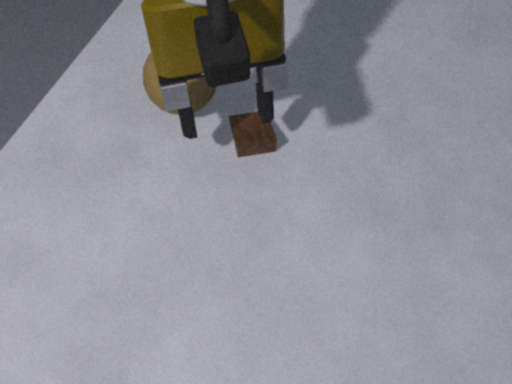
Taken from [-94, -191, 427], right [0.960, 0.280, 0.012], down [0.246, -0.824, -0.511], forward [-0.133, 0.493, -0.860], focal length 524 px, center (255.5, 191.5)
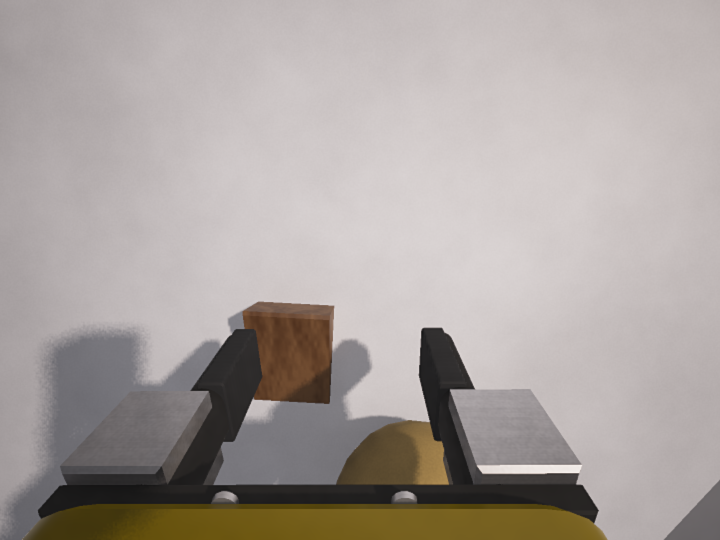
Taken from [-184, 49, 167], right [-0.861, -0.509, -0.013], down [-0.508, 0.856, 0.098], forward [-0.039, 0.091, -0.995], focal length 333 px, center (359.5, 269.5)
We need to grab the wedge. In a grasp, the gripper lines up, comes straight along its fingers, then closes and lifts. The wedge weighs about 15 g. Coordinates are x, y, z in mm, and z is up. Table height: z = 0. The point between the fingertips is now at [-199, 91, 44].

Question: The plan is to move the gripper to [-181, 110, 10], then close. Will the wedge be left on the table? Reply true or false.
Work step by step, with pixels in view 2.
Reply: Open fingertips: [230, 344] and [356, 343]
Their height above the table: 10 mm
Way in: clear.
The fingers overlap it by 6 mm from their tips.
Width at the pads: 39 mm
Once gripped, the pads press on it head-on.
Weight: about 15 g
Center of mass: [291, 344]
The pads can hold that.
Answer: false

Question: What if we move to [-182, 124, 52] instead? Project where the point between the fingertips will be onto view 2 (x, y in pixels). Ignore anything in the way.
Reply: [252, 412]

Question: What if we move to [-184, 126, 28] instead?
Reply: [273, 390]

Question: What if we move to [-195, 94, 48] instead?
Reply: [325, 359]

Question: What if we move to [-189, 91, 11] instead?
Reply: [326, 319]
